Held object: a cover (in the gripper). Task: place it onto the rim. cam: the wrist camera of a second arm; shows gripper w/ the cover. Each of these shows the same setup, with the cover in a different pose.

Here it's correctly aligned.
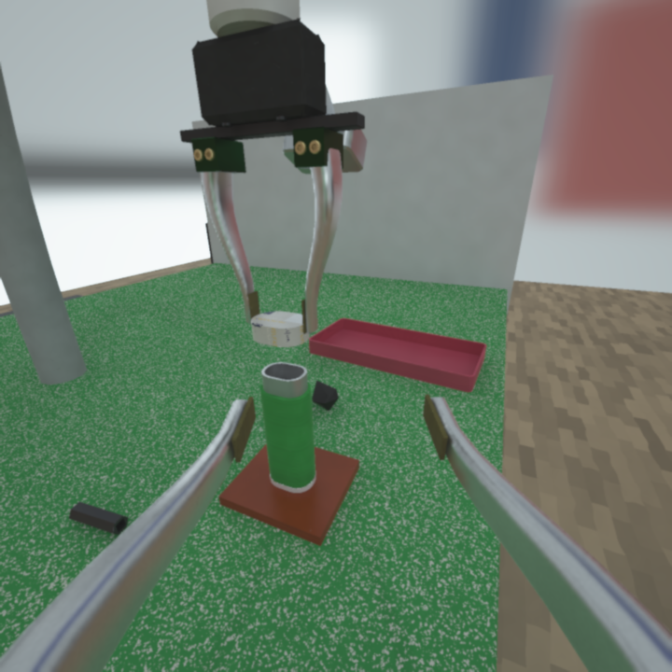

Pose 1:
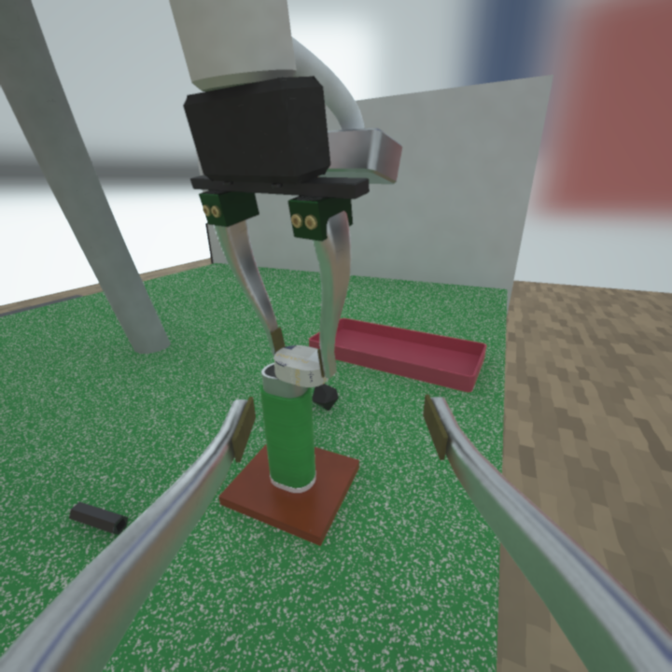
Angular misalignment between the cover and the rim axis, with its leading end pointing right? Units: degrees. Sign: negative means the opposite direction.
-2

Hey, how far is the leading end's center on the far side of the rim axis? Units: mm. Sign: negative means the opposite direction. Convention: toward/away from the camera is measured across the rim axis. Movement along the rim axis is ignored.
-8.1

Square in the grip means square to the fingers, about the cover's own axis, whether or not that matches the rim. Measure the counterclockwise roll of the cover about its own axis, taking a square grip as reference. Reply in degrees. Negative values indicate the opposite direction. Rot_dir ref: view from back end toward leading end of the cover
12

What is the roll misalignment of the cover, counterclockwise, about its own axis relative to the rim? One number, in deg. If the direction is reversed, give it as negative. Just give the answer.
0

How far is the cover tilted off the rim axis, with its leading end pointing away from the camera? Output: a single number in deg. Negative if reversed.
4
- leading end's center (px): [302, 373]
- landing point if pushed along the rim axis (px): [303, 375]
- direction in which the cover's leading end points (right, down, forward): [-0.02, 0.89, 0.45]

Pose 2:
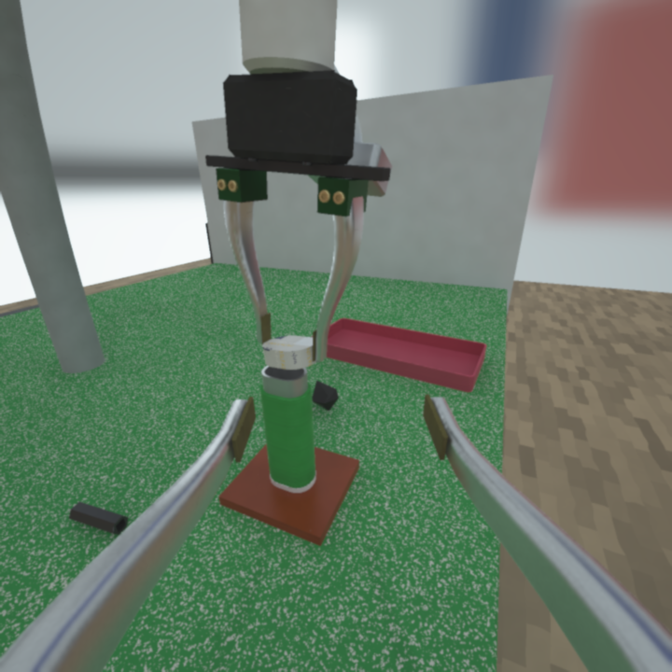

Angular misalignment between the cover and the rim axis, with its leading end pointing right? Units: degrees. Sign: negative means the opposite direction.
4

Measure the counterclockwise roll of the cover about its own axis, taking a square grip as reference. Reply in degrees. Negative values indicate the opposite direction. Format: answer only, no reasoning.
-4

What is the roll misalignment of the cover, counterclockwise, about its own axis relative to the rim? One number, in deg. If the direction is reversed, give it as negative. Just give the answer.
-6

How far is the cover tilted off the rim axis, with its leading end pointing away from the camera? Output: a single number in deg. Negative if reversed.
-6
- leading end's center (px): [291, 360]
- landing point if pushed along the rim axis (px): [292, 370]
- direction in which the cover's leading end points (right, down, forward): [0.10, 0.95, 0.30]

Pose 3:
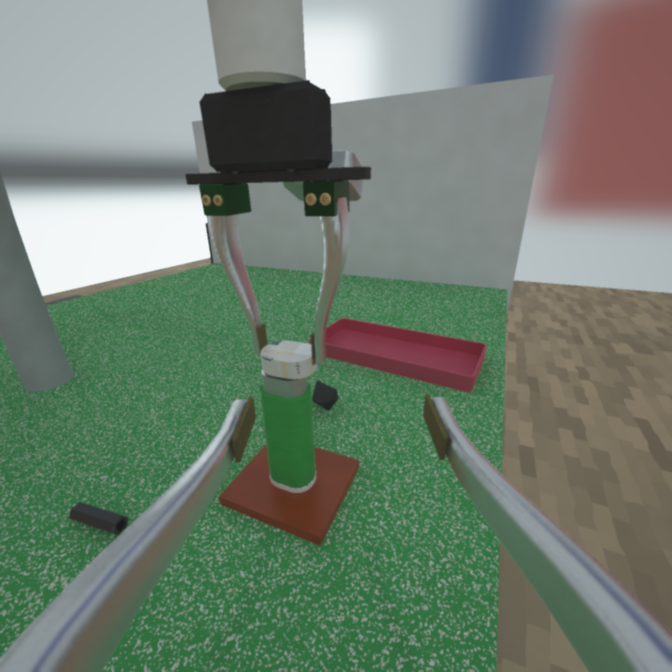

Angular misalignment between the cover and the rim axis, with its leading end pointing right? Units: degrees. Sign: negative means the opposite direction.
1

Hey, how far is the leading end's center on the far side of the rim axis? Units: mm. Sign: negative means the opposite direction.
-0.9

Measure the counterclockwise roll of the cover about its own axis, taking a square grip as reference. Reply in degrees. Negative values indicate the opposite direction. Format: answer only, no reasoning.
0

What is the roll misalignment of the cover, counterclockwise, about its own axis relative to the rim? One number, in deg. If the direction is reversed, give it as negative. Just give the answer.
4

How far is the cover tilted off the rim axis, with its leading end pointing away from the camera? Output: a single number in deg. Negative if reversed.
2
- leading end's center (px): [290, 367]
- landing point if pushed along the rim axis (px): [290, 371]
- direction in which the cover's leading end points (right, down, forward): [0.03, 0.91, 0.42]

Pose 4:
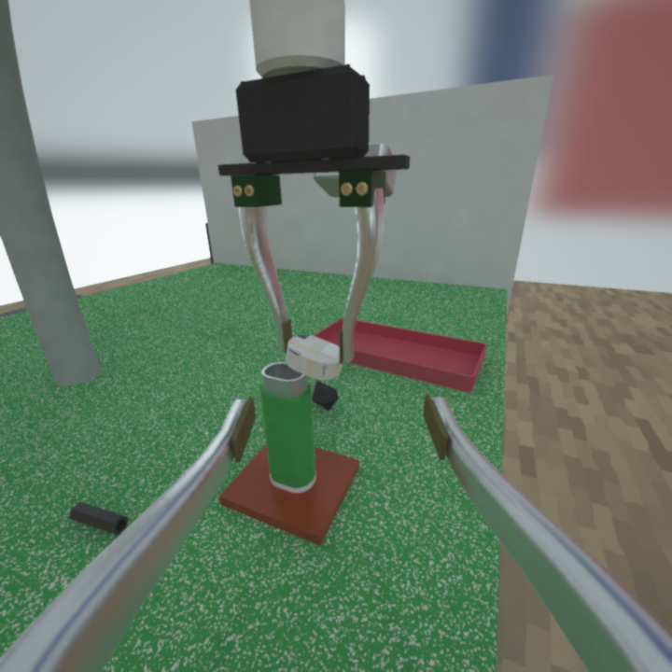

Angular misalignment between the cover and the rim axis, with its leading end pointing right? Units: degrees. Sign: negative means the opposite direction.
-12

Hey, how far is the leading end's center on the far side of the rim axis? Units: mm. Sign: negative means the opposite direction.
-8.2

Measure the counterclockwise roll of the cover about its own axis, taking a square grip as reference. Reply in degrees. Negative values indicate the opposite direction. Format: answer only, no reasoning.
0

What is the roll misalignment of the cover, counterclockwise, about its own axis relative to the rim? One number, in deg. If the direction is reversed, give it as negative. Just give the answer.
0

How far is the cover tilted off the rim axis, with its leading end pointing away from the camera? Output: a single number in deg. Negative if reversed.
6
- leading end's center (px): [312, 364]
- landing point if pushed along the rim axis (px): [313, 374]
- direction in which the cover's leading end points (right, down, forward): [-0.20, 0.87, 0.45]

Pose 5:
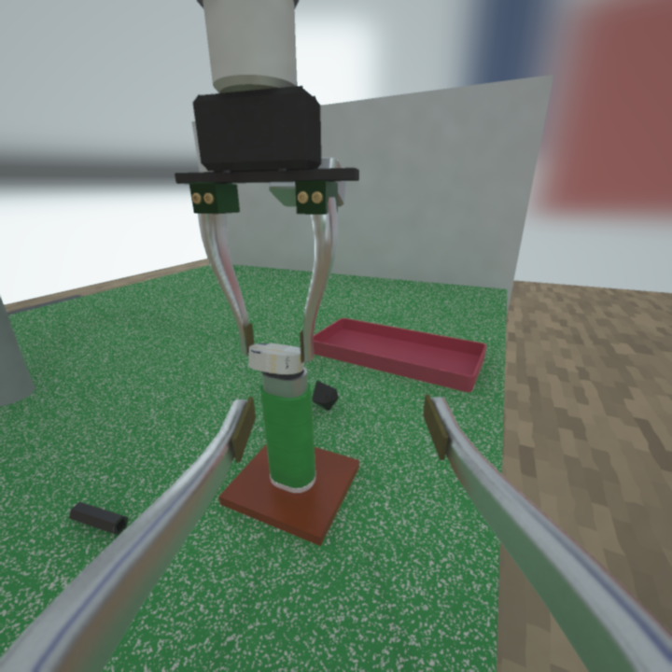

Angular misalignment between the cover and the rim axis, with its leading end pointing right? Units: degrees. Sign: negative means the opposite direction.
-8

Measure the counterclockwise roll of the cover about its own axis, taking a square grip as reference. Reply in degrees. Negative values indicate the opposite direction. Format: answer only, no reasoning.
0

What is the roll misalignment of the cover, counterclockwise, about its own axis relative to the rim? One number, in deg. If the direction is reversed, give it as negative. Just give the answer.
8

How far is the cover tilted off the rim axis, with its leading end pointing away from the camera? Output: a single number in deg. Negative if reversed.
-11
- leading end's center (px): [276, 366]
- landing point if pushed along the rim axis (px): [276, 371]
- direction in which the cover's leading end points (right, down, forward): [-0.09, 0.98, 0.19]

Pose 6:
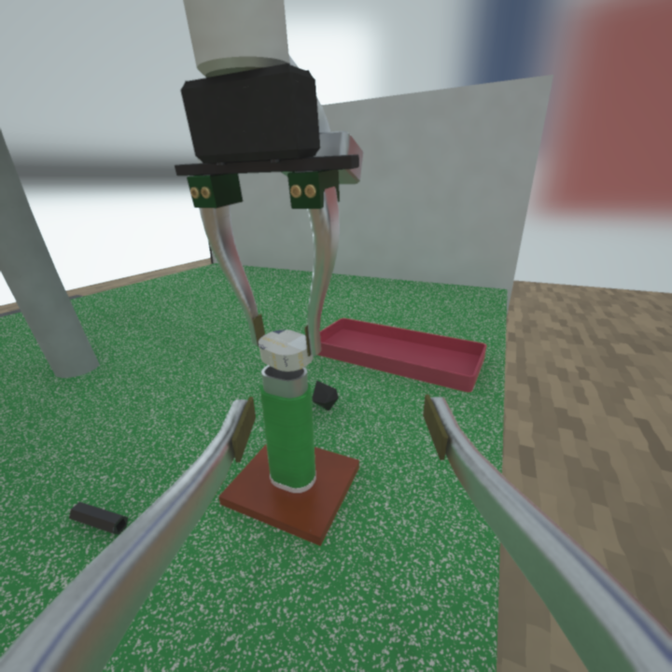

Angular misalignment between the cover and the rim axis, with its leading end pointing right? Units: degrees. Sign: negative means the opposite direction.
3

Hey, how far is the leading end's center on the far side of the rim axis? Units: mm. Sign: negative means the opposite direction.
3.7

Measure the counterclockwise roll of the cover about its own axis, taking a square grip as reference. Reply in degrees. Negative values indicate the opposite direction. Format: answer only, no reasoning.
-15

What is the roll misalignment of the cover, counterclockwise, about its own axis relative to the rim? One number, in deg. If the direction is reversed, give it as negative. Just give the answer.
-15

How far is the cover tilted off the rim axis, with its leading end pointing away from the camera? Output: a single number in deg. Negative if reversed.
5
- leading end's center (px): [287, 357]
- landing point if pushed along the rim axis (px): [287, 368]
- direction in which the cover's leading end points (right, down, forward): [0.06, 0.87, 0.48]

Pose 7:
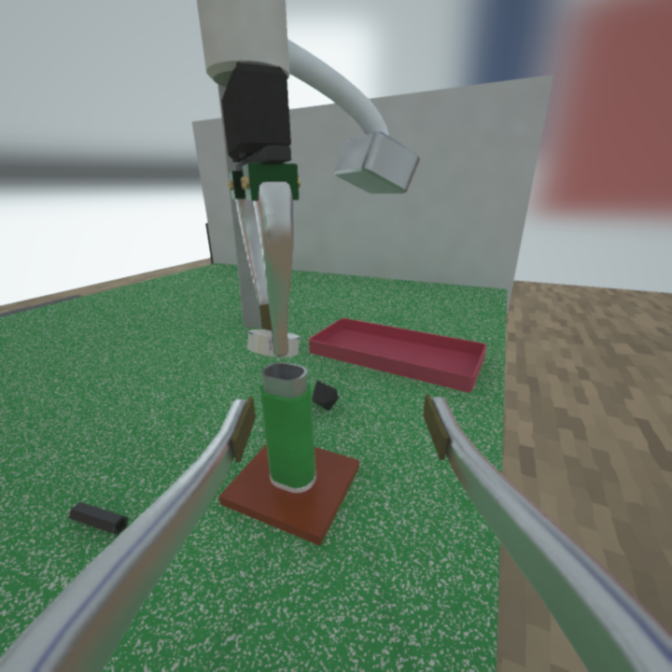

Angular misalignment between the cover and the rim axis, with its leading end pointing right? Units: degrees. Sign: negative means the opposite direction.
-10

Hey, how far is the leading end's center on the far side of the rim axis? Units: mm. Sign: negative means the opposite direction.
10.2

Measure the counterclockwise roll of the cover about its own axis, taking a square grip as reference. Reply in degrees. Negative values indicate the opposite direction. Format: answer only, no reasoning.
24

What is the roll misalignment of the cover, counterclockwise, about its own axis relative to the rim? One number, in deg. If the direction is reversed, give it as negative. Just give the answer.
-19

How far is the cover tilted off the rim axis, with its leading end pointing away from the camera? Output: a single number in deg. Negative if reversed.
-14
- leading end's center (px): [272, 351]
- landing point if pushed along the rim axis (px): [274, 365]
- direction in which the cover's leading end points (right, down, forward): [-0.10, 0.99, 0.13]
